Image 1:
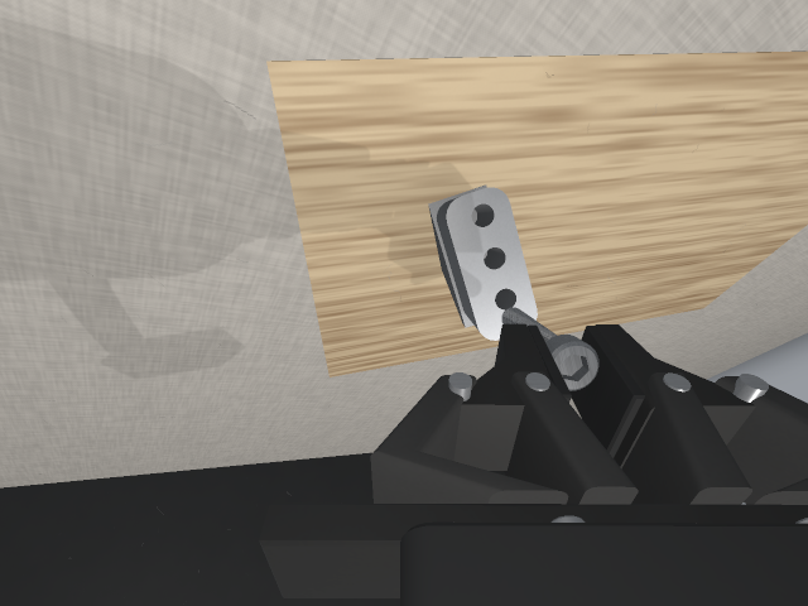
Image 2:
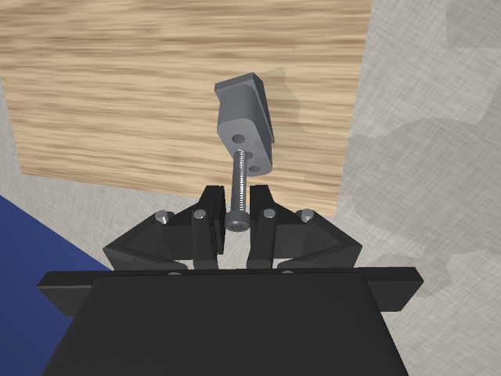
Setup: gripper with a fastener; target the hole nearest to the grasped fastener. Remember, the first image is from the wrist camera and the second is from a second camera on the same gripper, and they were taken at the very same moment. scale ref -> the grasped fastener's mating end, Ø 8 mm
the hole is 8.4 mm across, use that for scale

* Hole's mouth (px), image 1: (505, 299)
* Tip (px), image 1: (512, 317)
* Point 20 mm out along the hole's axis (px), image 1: (523, 311)
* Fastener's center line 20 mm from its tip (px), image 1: (532, 334)
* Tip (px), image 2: (240, 153)
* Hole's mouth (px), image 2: (238, 139)
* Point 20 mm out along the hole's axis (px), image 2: (237, 163)
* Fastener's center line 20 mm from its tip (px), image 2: (239, 181)
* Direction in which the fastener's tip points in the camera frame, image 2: [0.01, -0.85, 0.53]
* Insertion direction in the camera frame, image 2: [0.01, -0.85, 0.53]
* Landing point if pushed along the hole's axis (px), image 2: (241, 135)
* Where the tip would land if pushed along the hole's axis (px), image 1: (500, 308)
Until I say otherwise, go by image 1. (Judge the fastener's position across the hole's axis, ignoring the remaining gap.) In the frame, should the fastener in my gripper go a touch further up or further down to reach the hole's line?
up
